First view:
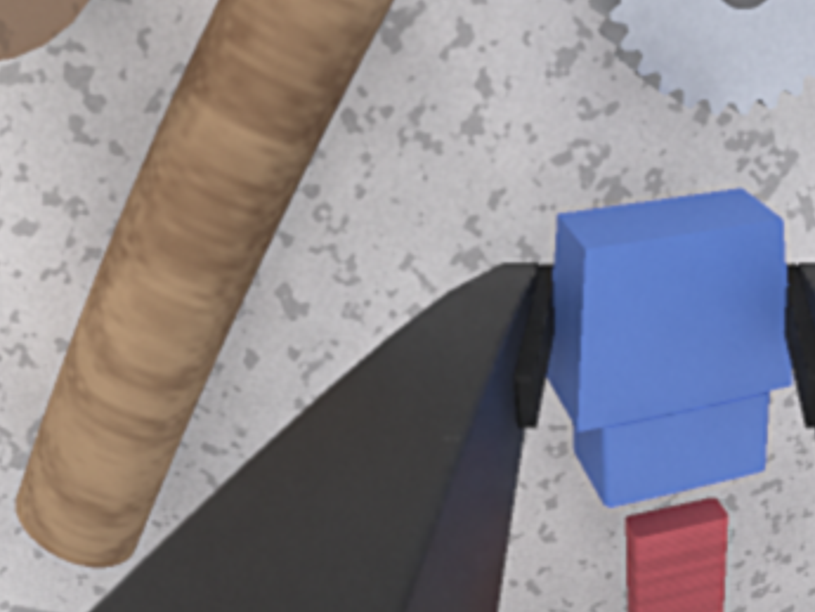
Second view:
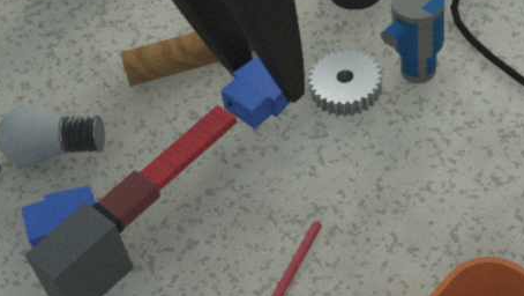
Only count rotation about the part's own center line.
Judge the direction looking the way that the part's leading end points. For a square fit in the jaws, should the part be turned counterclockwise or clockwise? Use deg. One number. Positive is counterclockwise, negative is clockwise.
-21
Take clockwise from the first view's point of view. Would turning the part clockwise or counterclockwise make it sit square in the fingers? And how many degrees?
Clockwise, 21 degrees
